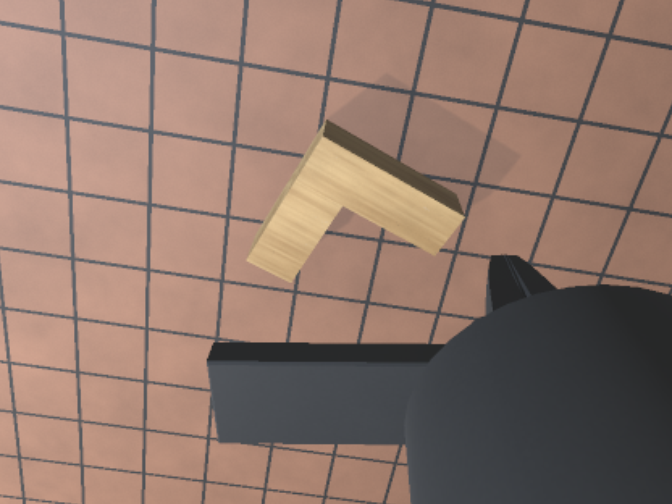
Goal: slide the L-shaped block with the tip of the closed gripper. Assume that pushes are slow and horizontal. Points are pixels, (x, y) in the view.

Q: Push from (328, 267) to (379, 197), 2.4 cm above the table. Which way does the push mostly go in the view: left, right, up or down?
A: up

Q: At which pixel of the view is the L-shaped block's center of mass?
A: (346, 201)

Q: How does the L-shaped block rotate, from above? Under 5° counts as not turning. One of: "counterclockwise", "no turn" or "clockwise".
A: counterclockwise
